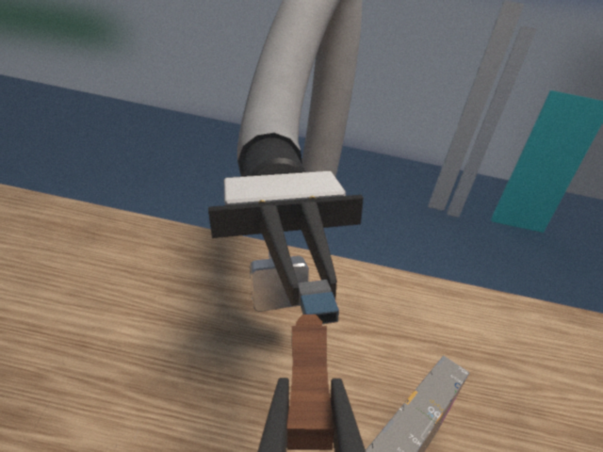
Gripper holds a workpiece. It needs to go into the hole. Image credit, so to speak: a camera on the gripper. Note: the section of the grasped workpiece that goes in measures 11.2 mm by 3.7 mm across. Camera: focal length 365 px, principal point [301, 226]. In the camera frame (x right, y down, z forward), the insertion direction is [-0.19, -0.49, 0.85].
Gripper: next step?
Tilt the workpiece's rear end 11° right and 3° farther from the camera, pivoting on its tip. Shift the workpiece 5.5 mm right and 5.0 mm farther from the camera. Then push it straight in.
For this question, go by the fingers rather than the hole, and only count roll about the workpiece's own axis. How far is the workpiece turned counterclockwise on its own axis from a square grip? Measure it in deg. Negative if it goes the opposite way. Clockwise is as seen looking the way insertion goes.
0
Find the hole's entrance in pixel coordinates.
[322, 318]
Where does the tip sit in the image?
[308, 316]
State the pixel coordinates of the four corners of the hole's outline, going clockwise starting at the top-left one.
[308, 316], [336, 312], [336, 321], [308, 325]
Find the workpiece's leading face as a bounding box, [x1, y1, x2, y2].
[302, 314, 315, 317]
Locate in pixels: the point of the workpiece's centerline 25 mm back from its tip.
[309, 362]
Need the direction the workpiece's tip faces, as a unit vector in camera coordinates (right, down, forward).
[0.01, -0.49, 0.87]
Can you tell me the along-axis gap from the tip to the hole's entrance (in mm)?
0.7
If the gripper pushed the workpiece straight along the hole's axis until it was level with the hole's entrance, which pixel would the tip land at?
[308, 314]
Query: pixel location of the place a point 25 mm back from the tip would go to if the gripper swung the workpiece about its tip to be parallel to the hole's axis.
[322, 362]
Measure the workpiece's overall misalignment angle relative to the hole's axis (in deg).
11
